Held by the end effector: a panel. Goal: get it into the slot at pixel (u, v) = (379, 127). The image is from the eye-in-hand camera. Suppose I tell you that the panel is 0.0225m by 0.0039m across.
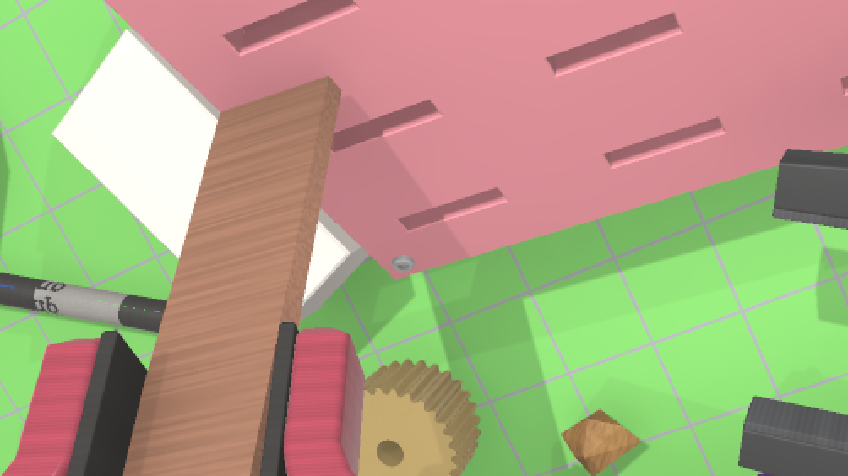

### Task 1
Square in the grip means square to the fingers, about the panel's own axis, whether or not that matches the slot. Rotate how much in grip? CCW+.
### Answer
-23°

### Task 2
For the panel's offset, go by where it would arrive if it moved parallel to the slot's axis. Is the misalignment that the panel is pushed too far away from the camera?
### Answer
No

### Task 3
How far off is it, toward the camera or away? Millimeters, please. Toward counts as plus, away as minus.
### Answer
+4 mm

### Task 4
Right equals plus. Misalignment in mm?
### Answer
-18 mm

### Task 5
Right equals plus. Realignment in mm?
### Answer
18 mm

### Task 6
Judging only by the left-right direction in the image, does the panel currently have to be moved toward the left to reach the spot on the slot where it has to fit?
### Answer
No

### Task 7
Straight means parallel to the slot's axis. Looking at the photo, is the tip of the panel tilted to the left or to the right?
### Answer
To the right.
